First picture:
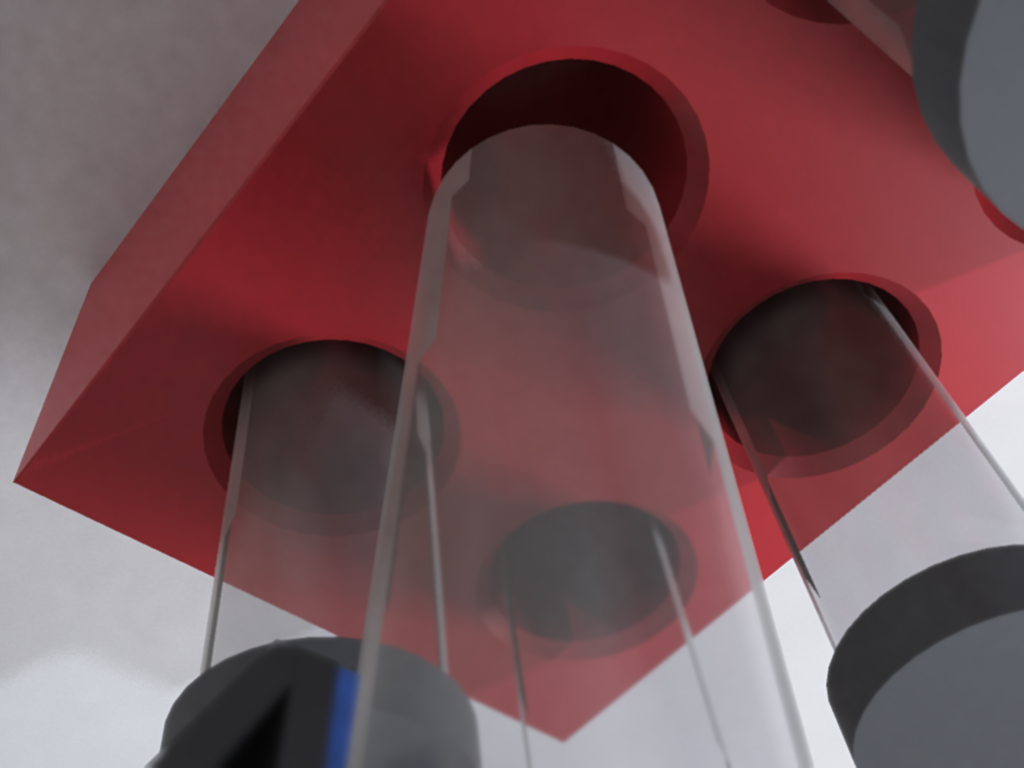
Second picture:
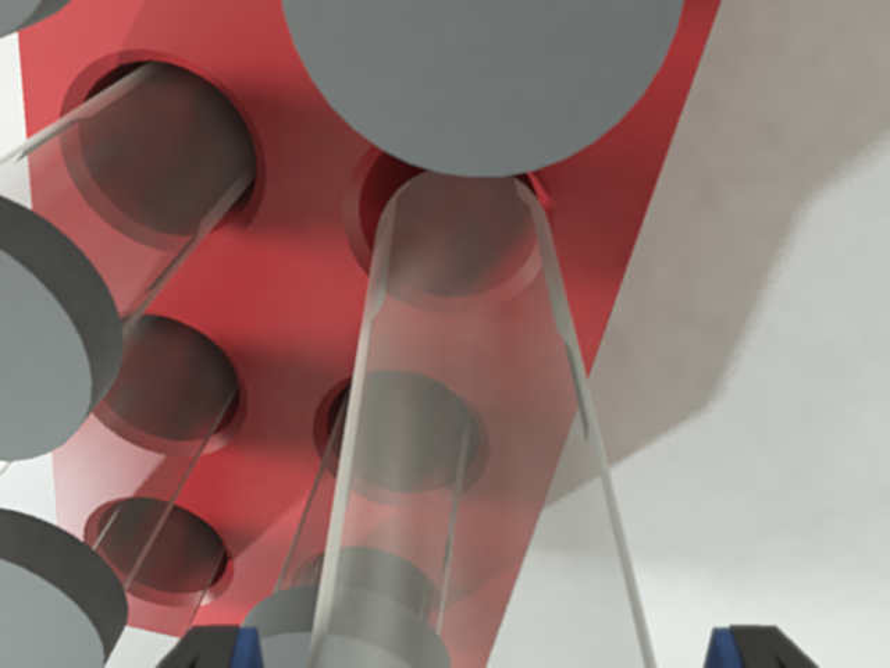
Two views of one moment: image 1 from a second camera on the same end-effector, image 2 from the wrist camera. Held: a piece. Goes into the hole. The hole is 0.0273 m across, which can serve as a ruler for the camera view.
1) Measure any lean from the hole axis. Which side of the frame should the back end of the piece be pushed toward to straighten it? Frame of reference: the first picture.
Right

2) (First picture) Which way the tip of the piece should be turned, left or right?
It should be turned to the left.

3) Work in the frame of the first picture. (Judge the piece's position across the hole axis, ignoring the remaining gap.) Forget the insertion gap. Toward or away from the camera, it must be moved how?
Away from the camera

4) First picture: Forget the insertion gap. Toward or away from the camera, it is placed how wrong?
Too much toward the camera

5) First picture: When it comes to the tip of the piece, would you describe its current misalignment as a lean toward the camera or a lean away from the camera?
Away

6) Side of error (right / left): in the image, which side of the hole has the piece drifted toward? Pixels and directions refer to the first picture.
Left

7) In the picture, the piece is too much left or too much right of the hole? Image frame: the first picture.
Too much left
